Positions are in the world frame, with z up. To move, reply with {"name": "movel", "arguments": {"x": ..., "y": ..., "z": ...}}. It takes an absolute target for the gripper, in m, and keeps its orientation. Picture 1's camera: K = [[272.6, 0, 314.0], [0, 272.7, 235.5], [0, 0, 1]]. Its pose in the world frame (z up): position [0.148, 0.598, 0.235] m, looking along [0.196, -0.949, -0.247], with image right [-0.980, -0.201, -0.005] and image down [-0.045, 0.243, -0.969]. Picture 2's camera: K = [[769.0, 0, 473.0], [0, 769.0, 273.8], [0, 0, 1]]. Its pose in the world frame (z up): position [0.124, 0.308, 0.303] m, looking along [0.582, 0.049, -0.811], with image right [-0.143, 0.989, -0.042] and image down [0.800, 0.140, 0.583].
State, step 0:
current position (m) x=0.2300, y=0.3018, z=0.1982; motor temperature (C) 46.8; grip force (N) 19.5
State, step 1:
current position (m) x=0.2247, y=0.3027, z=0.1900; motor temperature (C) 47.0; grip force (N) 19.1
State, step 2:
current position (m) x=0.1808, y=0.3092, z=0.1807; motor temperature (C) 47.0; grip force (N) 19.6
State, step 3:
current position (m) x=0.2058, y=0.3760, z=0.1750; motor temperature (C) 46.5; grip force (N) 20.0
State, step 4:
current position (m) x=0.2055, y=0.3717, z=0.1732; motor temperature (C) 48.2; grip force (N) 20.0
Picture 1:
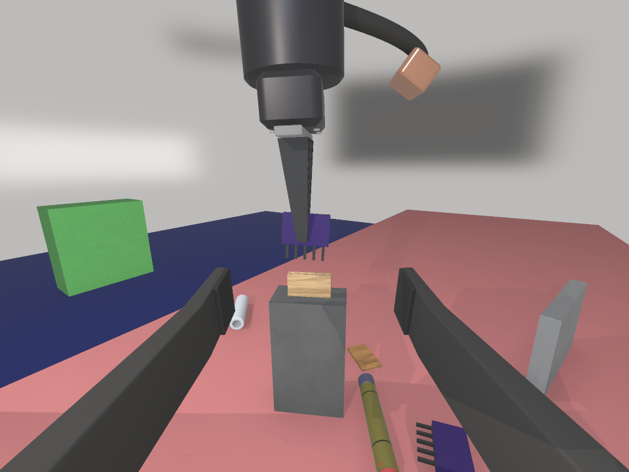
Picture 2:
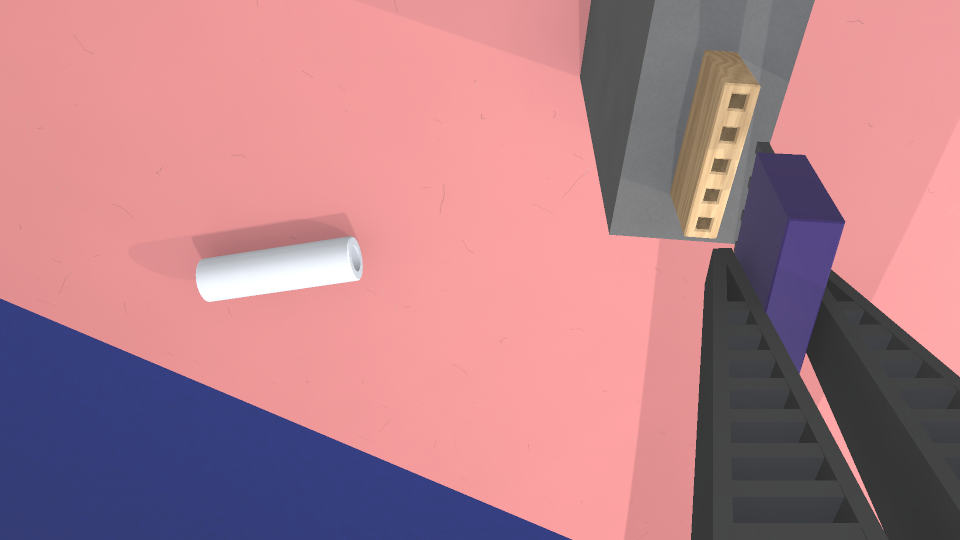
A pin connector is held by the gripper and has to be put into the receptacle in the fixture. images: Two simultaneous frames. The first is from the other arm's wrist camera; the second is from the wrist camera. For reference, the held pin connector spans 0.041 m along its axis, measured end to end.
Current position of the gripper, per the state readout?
x=0.2055, y=0.3717, z=0.1732
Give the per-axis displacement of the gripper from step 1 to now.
x=-0.0192, y=0.0690, z=-0.0168
